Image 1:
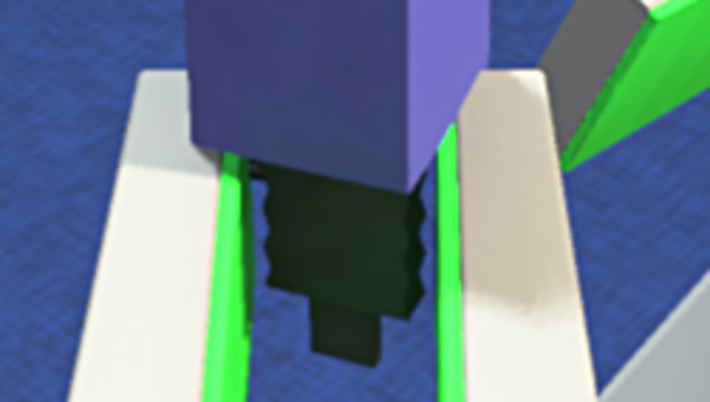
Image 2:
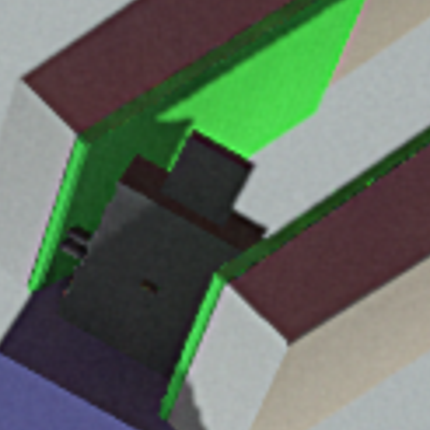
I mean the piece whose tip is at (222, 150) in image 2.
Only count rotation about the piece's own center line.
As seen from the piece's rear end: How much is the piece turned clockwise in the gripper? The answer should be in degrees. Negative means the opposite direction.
21
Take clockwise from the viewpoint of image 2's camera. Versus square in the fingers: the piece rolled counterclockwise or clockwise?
counterclockwise
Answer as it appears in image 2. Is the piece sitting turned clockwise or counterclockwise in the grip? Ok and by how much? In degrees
counterclockwise, 21°
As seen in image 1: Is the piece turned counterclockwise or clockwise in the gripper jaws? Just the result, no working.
clockwise
